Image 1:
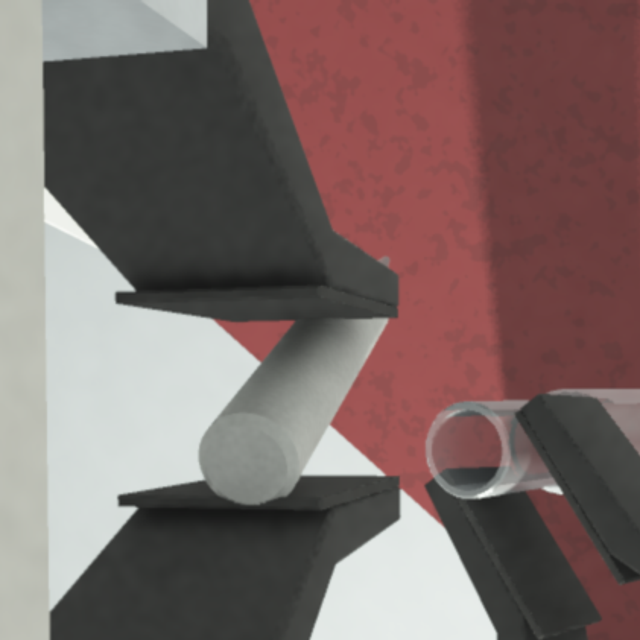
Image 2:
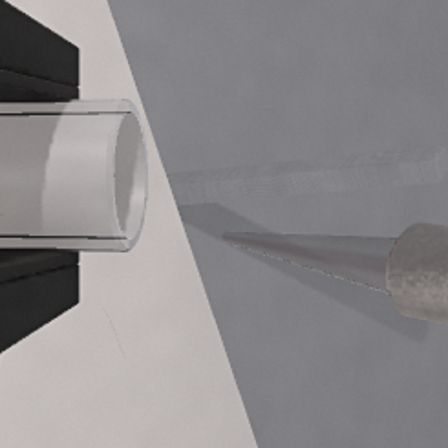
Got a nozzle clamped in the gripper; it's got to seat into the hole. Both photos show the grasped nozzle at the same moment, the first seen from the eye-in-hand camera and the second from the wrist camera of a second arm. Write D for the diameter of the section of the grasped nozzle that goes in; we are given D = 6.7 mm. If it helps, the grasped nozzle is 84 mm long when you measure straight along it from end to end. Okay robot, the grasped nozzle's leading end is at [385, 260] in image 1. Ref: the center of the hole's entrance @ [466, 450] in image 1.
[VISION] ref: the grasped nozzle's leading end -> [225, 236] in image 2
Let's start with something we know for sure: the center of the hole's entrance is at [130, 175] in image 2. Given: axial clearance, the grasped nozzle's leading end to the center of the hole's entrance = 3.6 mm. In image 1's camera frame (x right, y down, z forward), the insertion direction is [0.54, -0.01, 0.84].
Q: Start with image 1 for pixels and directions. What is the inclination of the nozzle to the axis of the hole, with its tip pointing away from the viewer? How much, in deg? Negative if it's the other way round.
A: +24

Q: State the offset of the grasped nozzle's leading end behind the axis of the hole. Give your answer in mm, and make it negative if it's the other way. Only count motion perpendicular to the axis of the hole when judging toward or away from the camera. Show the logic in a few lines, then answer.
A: Image 1: tip at [385, 260], hole at [466, 450]
Image 2: tip at [225, 236], hole at [130, 175]
Let g be the gap along the axis, d the offset away from image 1's camera, and s the offset downward in image 1
s ≈ -30.4 mm
In image 1 it looks 10.5 mm out along the axis: 0.5 g + 0.86 d + 0.14 s = 10.5
In image 2 it looks 11.8 mm out along the axis: 0.97 g + 0.16 d - 0.19 s = 11.8
Solving: g = 3.7 mm, d = 15.0 mm
So: +15.0

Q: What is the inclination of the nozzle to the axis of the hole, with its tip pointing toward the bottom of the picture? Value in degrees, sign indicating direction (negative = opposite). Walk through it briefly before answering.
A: Tip at [385, 260]
50 mm back along its center line: [320, 356]
If it were straight, that would be at [172, 224]
The difference has a component of 126.2 px toward the bottom of the picture
At about 7.84 px/mm, that's 126.2 / 7.84 = 16.1 mm
Its rear end leans asin(16.1 / 50) = 19° that way, so its tip points toward the top of the picture
So: -19

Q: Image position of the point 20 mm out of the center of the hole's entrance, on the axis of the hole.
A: [399, 456]

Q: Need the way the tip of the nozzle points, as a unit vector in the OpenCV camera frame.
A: [0.15, -0.36, 0.92]

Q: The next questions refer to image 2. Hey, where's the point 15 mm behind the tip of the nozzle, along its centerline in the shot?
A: [323, 253]

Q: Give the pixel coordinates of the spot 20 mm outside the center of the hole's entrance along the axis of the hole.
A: [327, 175]

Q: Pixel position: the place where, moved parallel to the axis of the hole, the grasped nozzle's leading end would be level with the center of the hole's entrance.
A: [196, 236]

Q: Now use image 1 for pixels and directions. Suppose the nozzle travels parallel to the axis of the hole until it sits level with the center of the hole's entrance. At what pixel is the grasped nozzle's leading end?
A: [397, 262]
